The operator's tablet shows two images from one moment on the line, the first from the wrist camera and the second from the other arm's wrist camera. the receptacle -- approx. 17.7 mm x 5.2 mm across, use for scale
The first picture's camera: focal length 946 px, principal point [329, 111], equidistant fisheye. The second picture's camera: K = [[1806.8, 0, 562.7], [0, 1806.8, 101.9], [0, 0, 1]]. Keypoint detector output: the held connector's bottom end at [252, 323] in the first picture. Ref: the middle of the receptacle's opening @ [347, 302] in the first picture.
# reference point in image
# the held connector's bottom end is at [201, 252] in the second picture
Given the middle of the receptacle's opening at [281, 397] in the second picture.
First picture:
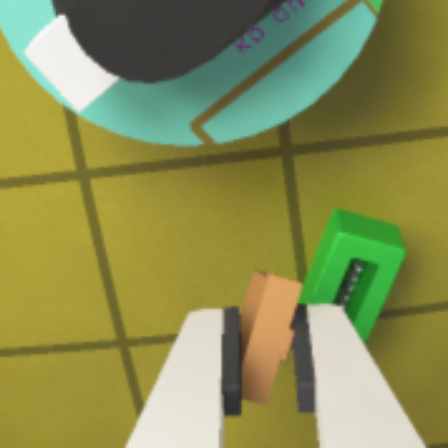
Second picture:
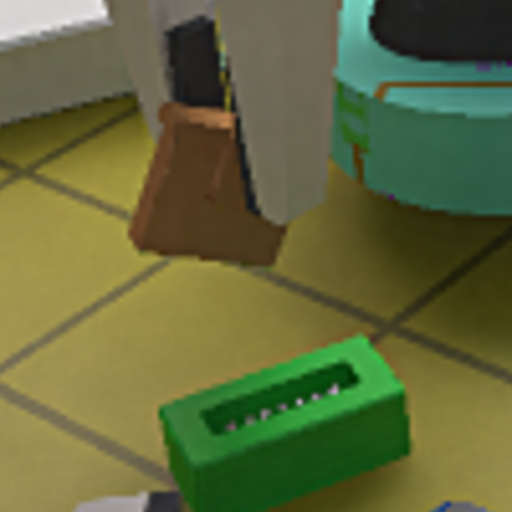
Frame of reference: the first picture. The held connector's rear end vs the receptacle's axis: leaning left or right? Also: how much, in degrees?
9.9° right
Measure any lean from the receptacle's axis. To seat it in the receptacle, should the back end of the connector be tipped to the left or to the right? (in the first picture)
left
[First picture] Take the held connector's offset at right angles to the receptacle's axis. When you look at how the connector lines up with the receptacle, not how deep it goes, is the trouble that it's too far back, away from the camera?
No
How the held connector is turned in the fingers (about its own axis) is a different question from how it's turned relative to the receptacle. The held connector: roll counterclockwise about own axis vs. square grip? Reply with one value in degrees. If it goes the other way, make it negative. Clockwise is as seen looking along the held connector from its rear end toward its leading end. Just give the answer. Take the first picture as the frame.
-19.4
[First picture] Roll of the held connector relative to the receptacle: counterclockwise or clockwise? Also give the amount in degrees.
0.9° clockwise
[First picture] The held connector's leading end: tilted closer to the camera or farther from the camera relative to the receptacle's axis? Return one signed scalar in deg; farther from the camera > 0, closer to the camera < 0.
+25.0
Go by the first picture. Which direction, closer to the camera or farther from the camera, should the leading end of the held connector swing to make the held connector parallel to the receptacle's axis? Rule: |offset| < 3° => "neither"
closer
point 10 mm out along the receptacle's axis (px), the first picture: [353, 336]
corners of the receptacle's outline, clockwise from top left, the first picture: [351, 256], [380, 264], [344, 346], [316, 339]
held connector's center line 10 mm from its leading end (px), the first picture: [261, 333]
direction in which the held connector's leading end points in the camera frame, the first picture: [-0.21, 0.07, 0.97]
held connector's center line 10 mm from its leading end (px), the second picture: [227, 175]
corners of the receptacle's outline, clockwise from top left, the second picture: [198, 411], [346, 359], [364, 383], [213, 437]
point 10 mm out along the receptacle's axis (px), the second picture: [270, 324]
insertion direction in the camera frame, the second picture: [0.05, 0.87, 0.49]
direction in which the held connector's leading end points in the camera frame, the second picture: [-0.35, 0.90, 0.25]
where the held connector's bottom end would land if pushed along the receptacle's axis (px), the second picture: [214, 327]
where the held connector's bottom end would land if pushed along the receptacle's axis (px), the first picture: [252, 288]
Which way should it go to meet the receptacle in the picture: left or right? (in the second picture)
Right
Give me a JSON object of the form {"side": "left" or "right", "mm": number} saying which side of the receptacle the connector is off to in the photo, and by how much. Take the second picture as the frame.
{"side": "left", "mm": 6.2}
